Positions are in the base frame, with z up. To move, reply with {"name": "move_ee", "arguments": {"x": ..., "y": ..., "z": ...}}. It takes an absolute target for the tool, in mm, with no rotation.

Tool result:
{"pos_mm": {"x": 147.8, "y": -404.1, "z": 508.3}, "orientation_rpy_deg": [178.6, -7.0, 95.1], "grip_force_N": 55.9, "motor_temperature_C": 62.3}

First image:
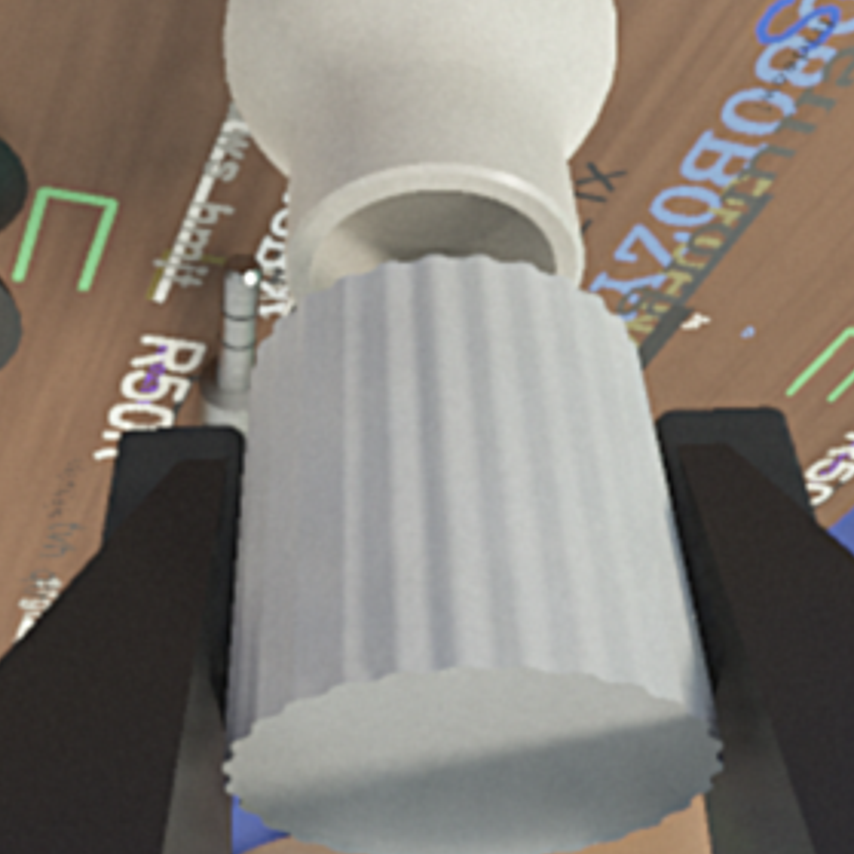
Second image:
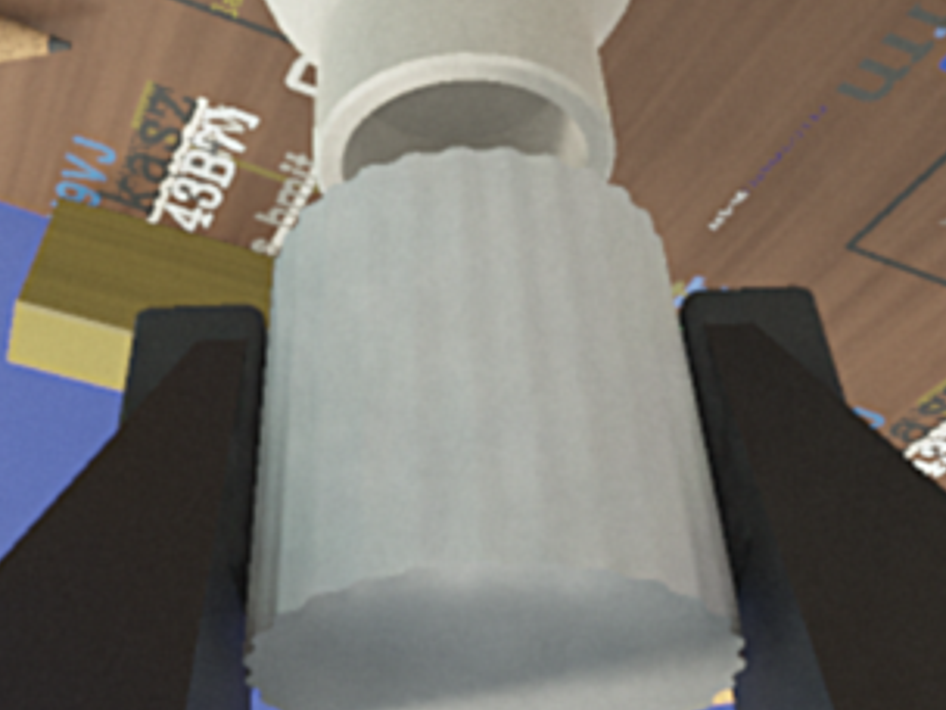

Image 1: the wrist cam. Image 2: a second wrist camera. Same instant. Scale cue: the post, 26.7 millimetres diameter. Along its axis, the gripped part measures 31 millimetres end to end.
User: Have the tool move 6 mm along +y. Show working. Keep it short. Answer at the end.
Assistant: Now at {"x": 147.8, "y": -404.1, "z": 508.3}
Move by {"x": 0.0, "y": 6.0, "z": 0.0}
x: 147.8 + 0.0 = 147.8
y: -404.1 + 6.0 = -398.1
z: 508.3 + 0.0 = 508.3
=> {"name": "move_ee", "arguments": {"x": 147.8, "y": -398.1, "z": 508.3}}
